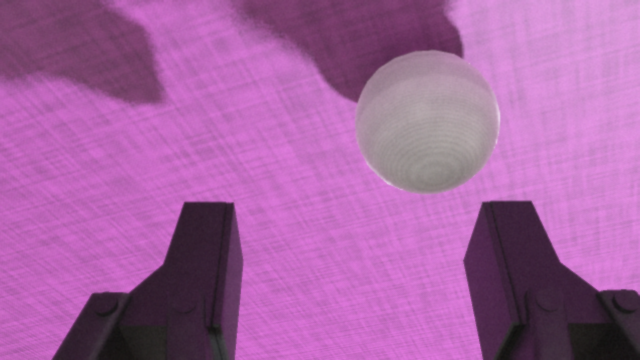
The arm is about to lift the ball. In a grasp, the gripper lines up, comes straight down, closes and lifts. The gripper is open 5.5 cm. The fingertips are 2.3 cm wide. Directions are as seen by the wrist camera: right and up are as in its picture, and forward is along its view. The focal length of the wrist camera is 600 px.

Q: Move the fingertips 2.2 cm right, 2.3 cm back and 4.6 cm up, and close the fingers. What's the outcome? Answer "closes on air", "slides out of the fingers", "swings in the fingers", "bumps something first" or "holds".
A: closes on air

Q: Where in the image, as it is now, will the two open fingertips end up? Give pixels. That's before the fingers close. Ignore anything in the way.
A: (336, 9) and (614, 9)

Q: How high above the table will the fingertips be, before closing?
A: 2.1 cm
